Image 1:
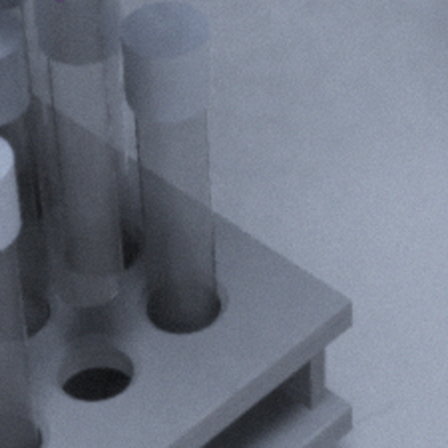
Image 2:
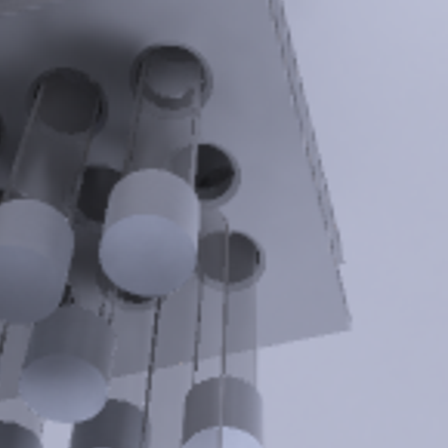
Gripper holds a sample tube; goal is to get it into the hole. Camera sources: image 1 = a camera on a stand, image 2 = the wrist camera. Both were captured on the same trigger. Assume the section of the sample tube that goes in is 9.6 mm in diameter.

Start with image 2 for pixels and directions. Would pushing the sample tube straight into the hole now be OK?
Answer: Yes. It's lined up and straight, so slide it straight in.
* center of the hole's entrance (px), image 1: (95, 367)
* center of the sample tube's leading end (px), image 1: (87, 283)
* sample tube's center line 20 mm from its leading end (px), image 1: (76, 172)
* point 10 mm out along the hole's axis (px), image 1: (90, 316)
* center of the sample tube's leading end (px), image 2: (197, 227)
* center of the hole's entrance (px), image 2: (201, 176)
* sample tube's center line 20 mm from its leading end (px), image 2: (191, 302)
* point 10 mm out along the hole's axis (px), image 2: (199, 207)
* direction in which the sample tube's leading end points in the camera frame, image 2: [0.01, -0.62, 0.78]
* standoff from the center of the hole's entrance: 16.1 mm
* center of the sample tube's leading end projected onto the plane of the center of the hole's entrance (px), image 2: (201, 175)
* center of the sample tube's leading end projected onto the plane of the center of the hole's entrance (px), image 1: (96, 367)
